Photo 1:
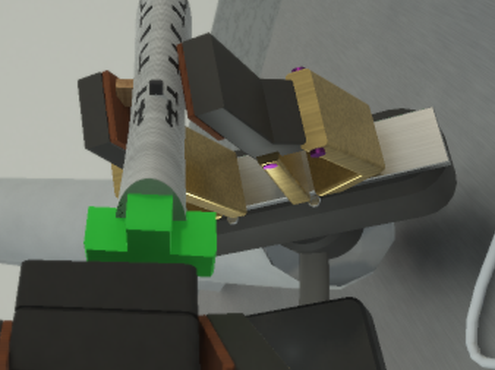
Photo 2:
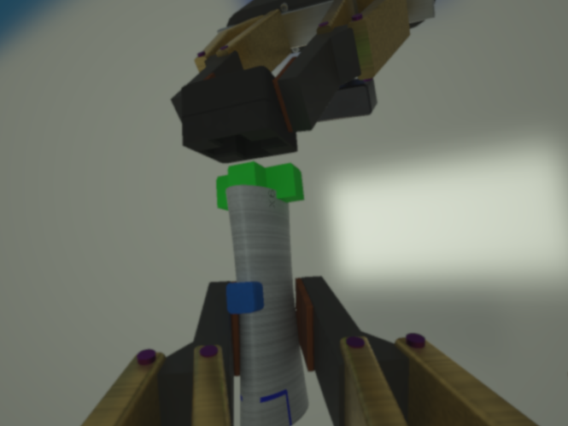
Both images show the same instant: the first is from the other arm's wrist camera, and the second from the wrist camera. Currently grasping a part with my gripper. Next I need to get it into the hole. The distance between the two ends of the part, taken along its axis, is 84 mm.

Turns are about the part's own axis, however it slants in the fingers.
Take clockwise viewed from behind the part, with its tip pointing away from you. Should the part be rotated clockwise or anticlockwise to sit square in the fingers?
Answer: clockwise
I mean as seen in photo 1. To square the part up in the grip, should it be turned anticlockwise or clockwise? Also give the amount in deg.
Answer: anticlockwise, 26°
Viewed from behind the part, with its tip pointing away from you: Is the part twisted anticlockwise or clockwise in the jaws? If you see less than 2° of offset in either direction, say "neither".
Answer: anticlockwise
